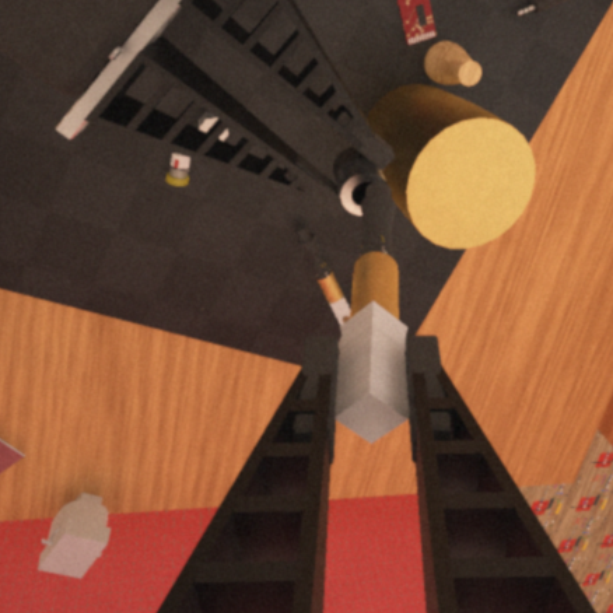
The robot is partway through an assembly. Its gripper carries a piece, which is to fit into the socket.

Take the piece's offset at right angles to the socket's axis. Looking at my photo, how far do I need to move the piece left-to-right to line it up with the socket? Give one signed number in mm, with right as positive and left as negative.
-5 mm
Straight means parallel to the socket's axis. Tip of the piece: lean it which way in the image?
Left
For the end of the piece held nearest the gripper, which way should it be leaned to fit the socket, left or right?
right
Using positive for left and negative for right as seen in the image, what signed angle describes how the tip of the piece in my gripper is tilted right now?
-12.2°
